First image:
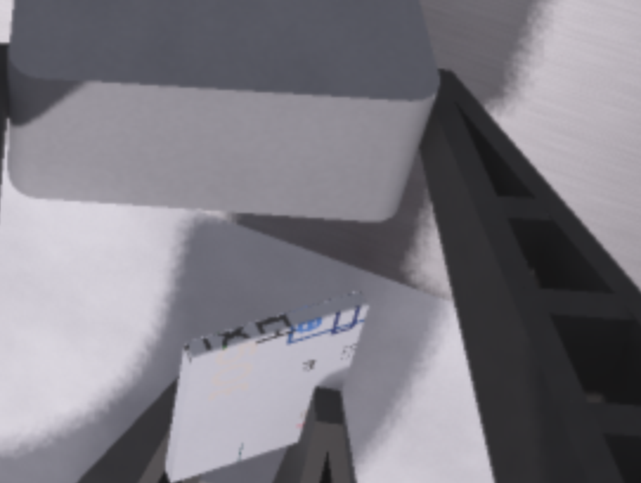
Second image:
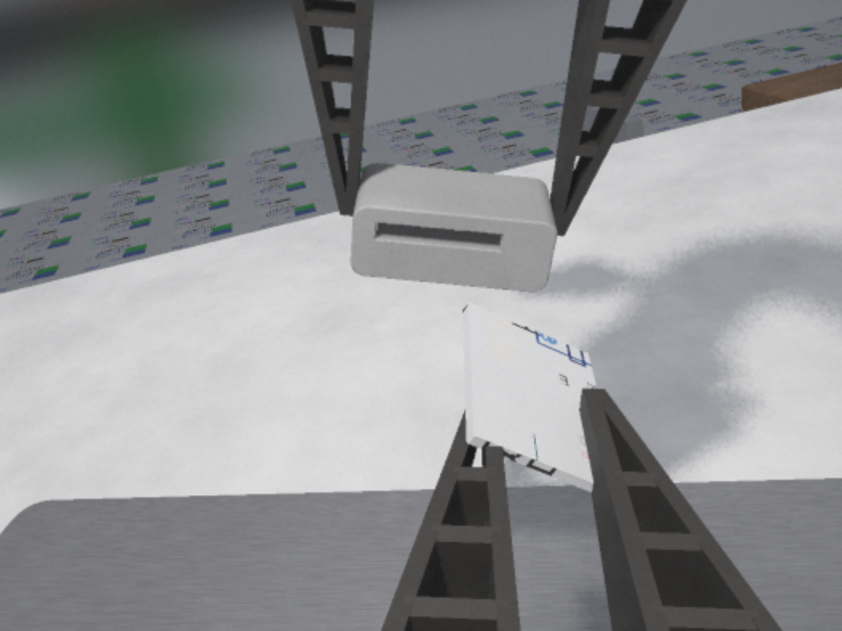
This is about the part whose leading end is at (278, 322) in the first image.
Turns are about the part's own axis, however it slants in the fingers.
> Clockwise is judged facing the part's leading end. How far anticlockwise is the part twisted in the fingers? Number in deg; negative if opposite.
26.6
